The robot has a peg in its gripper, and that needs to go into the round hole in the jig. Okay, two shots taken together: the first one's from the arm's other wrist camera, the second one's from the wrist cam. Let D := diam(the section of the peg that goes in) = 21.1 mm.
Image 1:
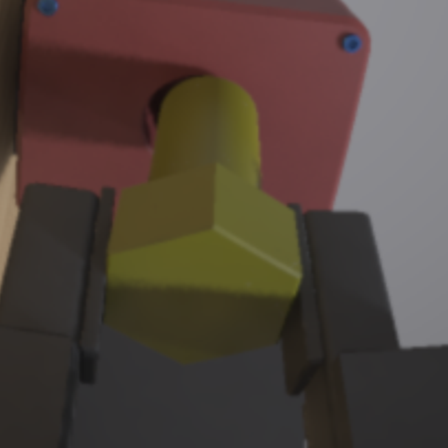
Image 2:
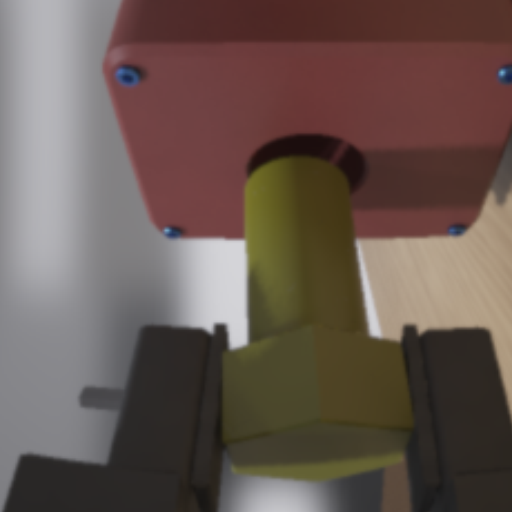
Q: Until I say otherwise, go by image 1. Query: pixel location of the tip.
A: (208, 118)
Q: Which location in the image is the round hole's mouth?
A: (195, 126)
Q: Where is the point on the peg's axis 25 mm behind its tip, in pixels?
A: (204, 186)
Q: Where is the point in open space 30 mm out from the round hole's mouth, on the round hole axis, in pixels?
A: (200, 196)
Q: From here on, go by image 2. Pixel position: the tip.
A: (296, 192)
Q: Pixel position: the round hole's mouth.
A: (307, 172)
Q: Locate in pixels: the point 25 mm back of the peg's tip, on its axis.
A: (305, 297)
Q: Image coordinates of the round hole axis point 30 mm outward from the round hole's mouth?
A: (309, 308)
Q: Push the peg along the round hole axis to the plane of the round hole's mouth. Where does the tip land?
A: (296, 181)
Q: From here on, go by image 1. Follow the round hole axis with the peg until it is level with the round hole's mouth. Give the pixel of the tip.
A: (208, 113)
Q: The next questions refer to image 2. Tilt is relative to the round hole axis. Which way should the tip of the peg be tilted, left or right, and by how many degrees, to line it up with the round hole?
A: Right, 3.4 degrees
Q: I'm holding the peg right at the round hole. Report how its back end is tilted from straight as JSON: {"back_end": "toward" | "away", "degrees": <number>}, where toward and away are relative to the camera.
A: {"back_end": "toward", "degrees": 6.4}
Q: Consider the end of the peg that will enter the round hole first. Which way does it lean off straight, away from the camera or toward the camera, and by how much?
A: Away from the camera, 6.4°
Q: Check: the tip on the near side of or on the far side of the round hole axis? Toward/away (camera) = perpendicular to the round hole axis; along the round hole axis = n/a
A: far side
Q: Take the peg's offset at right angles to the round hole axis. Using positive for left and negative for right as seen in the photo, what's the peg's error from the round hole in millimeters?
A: +2.3 mm
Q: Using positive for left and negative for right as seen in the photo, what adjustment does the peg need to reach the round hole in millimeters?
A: -2.3 mm
